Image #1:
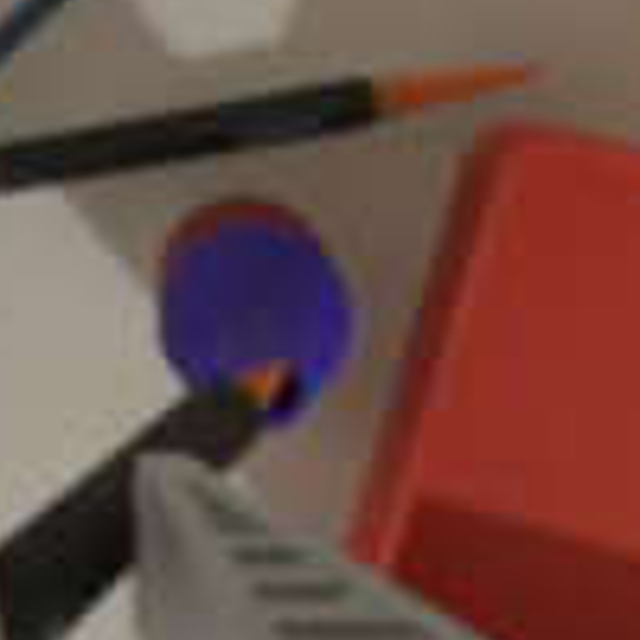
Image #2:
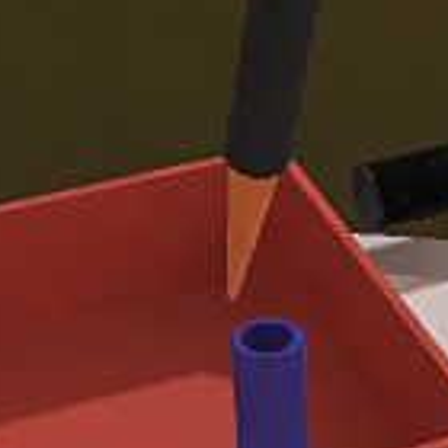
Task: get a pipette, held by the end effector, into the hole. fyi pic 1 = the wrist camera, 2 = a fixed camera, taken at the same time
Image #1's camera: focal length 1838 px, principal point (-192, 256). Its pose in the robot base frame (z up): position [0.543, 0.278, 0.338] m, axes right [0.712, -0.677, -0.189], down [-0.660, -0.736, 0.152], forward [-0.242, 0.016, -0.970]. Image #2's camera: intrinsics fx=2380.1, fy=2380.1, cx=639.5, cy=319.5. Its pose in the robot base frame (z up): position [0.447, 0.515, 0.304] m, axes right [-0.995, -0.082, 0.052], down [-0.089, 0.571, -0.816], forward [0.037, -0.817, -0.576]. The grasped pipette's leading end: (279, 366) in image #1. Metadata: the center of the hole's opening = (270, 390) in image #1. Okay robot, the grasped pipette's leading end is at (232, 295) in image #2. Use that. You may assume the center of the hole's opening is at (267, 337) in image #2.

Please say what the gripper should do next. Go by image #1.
Swing the pipette's tail end 16° to the right, pivoting on its tip. Move the pipette 5.5 mm toward the bottom of the picture. Then slide it straight in.
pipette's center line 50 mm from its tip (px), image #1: (171, 463)
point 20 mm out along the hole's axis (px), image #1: (279, 427)
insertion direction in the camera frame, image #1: [0.19, -0.15, 0.97]
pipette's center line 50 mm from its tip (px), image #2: (276, 43)
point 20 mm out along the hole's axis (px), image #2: (262, 226)
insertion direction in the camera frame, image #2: [-0.05, 0.82, 0.58]
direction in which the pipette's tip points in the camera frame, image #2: [-0.24, 0.66, 0.71]
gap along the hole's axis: 9.9 mm
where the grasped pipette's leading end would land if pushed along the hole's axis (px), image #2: (235, 349)
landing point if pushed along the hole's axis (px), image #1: (274, 350)
